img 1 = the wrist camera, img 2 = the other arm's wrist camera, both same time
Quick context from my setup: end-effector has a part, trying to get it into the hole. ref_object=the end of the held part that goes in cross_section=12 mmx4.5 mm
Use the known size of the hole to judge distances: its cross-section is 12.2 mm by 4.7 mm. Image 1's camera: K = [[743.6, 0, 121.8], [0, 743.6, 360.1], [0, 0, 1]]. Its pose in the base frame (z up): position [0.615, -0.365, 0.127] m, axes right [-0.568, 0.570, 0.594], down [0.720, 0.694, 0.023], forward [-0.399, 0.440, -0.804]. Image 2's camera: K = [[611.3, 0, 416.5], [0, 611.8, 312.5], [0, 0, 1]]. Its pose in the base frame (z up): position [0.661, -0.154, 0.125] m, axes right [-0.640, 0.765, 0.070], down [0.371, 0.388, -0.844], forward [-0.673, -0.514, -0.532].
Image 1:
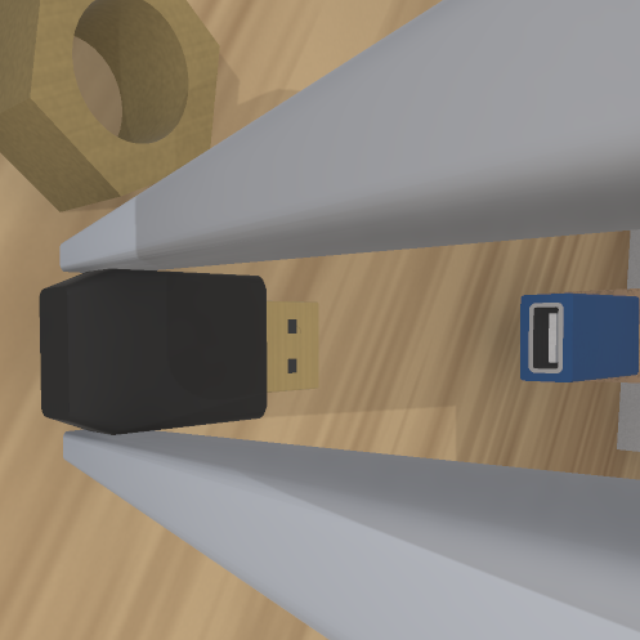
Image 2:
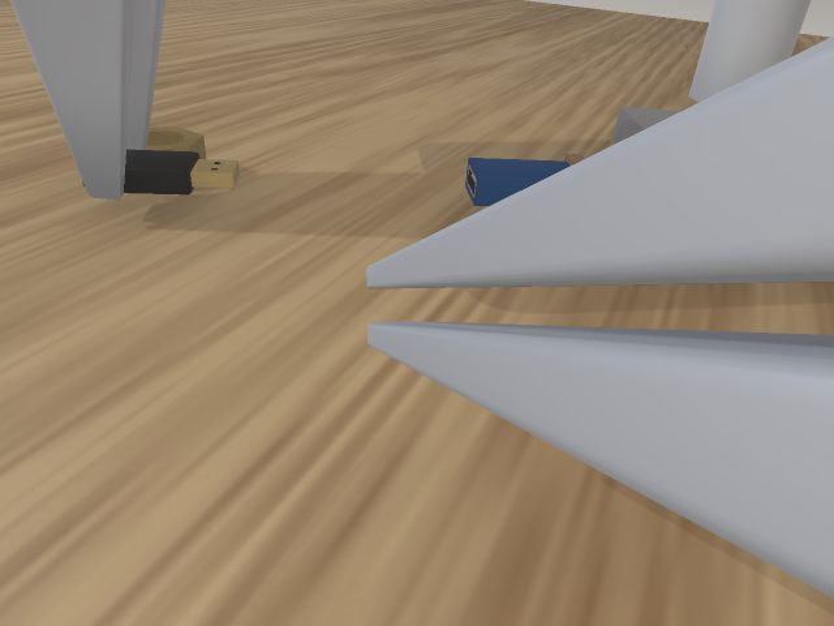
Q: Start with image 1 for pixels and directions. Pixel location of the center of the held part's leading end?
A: [306, 345]
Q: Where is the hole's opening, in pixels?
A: [545, 338]
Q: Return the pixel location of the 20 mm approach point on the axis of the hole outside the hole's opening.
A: [494, 339]
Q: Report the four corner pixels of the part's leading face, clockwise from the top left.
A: [294, 303], [319, 301], [319, 388], [294, 386]
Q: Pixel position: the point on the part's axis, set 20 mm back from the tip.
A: [201, 348]
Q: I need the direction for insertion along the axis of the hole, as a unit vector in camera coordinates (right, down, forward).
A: [0.80, -0.03, 0.59]
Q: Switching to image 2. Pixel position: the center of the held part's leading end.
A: [236, 174]
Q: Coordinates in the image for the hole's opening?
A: [471, 181]
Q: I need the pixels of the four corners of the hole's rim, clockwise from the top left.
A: [468, 167], [475, 180], [474, 195], [467, 181]
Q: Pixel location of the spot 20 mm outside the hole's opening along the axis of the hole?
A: [408, 179]
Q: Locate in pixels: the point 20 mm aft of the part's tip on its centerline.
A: [166, 171]
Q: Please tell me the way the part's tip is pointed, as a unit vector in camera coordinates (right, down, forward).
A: [0.99, 0.00, 0.12]
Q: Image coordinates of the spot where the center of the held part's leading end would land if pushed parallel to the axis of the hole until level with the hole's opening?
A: [471, 181]
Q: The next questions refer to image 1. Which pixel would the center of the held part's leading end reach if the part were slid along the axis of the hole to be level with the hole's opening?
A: [545, 337]
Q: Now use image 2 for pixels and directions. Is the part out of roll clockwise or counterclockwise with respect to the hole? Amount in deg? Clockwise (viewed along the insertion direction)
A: 0 deg
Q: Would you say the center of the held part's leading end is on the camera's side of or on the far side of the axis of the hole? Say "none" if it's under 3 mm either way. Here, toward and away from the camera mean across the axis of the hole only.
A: none
